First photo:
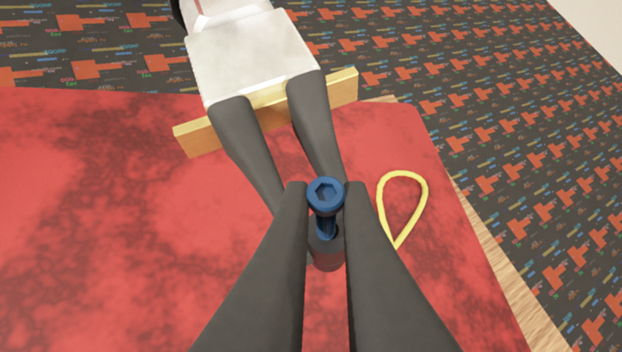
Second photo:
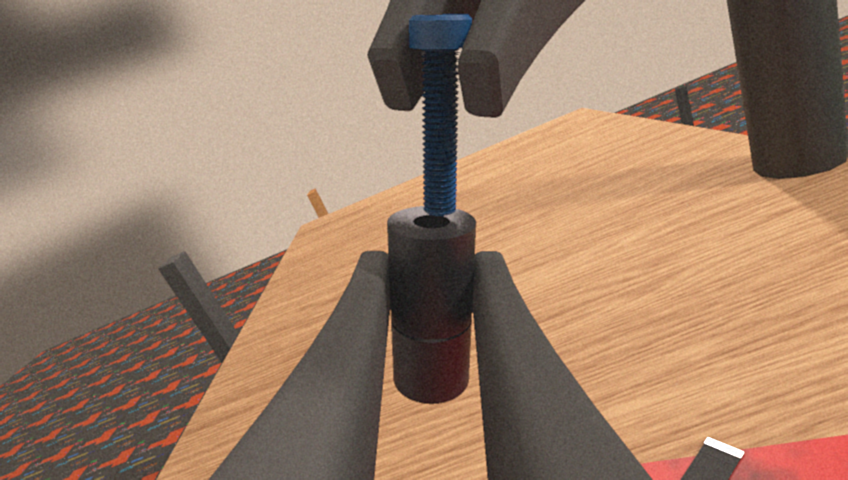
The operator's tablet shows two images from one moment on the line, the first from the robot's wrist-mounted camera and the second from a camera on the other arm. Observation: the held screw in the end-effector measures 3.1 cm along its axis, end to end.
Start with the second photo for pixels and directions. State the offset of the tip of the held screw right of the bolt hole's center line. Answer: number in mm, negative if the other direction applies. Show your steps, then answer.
Tip at (439, 209), bolt hole at (431, 221)
Gap along the axis ≈ 1.9 mm
Pushed straight in, it lands at (439, 219)
Its miss has a component of 8.1 px right
Scale that way ≈ 5.65 px/mm
Offset = 8.1 / 5.65 = 1.4 mm
Final answer: 1.4
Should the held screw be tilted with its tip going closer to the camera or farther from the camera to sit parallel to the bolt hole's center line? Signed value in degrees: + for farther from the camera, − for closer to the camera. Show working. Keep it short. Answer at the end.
If it were straight, the held screw would be seen about 69° from end-on
It's seen about 67° from end-on
Its rear end leans 69 - 67 = 2° closer to the camera, so its tip points farther from the camera
Final answer: -2
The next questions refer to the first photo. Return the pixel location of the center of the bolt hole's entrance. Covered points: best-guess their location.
(329, 229)
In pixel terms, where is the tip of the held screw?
(325, 231)
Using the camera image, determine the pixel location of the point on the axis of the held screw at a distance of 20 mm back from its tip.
(325, 208)
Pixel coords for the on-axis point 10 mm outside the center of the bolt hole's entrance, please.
(329, 220)
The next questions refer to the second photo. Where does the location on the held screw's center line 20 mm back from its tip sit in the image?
(440, 91)
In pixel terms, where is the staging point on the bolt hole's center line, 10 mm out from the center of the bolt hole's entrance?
(431, 165)
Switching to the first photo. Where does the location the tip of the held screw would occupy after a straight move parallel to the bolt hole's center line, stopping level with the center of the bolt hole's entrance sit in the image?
(325, 233)
